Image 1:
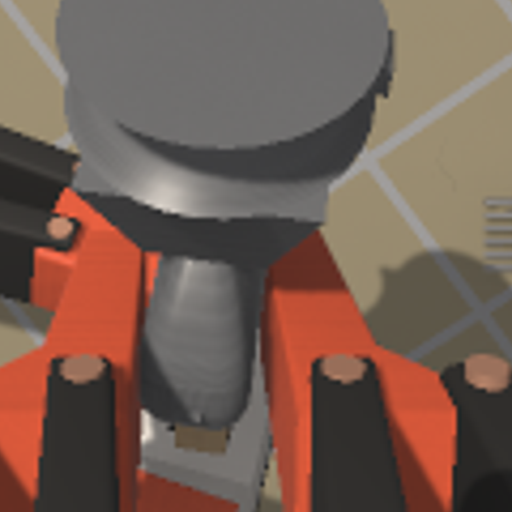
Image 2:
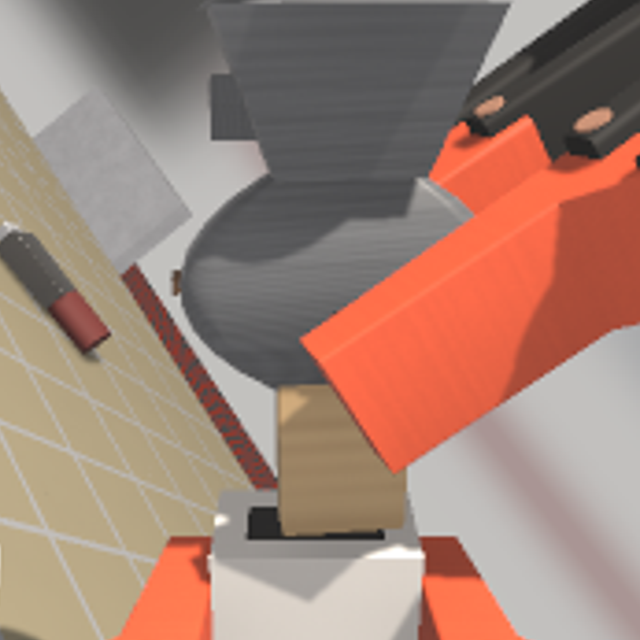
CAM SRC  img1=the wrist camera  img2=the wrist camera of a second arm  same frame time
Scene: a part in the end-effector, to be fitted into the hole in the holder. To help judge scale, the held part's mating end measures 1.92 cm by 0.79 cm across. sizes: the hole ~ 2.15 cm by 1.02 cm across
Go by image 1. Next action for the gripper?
Twist the part 6° clockwise, as seen from its tail end. Move the part 0.8 mm to the right and 3.8 mm further from the camera. Then push it straight in.
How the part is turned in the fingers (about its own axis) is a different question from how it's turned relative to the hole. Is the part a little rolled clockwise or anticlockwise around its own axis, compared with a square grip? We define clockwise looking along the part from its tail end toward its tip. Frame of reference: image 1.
Clockwise
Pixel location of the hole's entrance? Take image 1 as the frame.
[213, 379]
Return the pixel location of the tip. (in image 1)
[208, 399]
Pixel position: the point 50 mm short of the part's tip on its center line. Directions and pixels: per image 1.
[214, 217]
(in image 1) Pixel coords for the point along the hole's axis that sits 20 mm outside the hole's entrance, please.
[214, 316]
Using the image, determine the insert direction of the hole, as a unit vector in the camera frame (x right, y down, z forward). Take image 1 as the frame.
[0.03, 0.70, 0.72]
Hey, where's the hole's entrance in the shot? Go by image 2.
[315, 522]
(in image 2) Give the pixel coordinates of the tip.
[339, 520]
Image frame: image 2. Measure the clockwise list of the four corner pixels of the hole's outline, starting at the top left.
[249, 506], [379, 506], [385, 539], [246, 539]
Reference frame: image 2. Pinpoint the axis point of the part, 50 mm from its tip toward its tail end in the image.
[342, 202]
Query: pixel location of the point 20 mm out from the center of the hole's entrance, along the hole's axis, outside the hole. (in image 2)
[316, 407]
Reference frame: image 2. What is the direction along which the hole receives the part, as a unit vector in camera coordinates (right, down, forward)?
[0.00, 0.91, 0.41]
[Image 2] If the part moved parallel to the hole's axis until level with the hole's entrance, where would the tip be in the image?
[339, 521]
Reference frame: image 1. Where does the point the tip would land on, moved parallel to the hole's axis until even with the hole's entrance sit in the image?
[208, 400]
